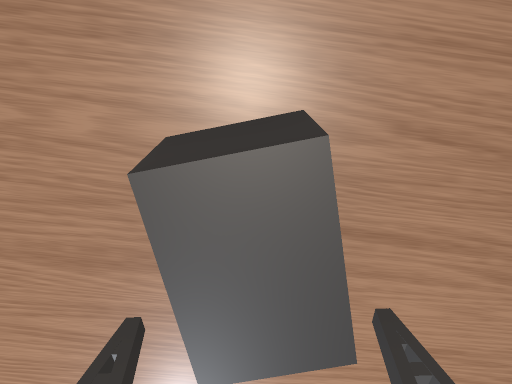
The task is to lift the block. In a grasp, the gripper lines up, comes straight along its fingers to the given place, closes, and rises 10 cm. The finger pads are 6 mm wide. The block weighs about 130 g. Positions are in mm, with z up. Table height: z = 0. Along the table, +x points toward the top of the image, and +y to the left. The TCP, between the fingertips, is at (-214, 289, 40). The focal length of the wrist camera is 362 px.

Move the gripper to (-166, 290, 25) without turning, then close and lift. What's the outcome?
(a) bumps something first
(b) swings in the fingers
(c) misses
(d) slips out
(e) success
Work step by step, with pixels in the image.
Open fingertips: (132, 147) and (370, 139)
Their height above the table: 25 mm
Way in: clear.
The fingers overlap it by 18 mm from their tips.
Width at the pads: 48 mm
Once gripped, the pads press on it head-on.
Weight: about 130 g
Center of mass: (254, 241)
The pads can hold that.
Answer: e
